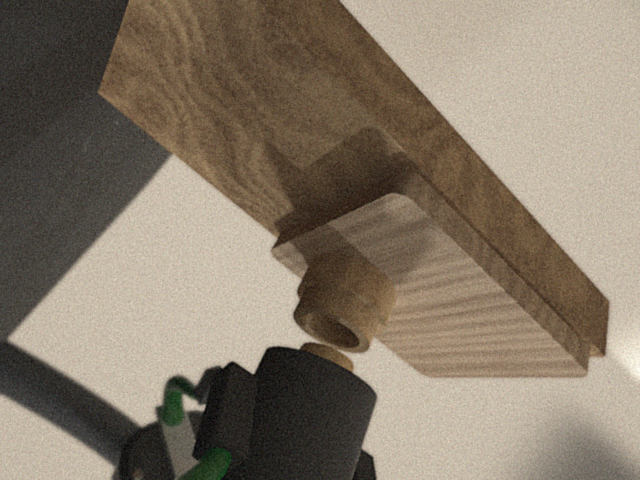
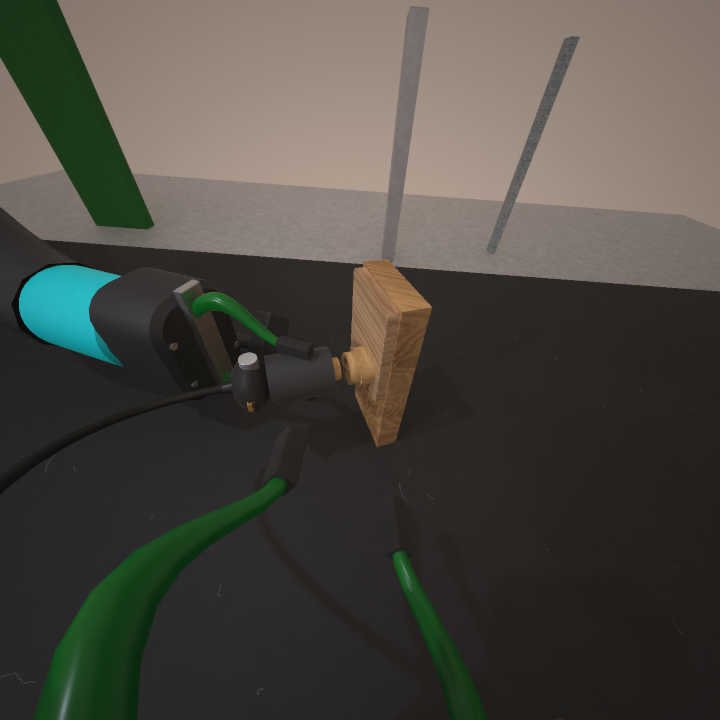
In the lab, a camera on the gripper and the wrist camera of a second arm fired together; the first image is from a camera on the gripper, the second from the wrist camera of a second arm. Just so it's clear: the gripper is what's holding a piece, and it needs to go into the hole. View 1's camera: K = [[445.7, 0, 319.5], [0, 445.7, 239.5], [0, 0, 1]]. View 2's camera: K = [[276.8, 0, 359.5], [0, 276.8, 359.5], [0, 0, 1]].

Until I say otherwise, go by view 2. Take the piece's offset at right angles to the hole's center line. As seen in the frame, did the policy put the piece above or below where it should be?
Above
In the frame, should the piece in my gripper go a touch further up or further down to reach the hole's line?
down
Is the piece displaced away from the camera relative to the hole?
No
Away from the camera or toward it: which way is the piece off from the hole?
toward
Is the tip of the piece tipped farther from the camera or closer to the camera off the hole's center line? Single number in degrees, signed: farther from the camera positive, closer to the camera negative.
1
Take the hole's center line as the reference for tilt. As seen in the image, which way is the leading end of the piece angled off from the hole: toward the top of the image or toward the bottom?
bottom
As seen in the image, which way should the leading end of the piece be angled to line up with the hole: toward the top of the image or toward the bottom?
top
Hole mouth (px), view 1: (330, 331)
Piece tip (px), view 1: (327, 355)
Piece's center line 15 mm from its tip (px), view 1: (305, 411)
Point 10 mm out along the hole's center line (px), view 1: (314, 365)
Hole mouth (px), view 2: (346, 369)
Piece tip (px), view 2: (338, 368)
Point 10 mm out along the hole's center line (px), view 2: (331, 372)
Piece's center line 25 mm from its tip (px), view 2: (300, 375)
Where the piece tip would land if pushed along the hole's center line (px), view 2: (346, 366)
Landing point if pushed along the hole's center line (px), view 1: (336, 337)
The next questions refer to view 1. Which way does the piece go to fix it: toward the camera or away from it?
Toward the camera, 2.1 mm.
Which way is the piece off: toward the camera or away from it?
Away from the camera, 2.1 mm.
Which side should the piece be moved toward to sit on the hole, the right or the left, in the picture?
left
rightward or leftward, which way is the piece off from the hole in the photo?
rightward
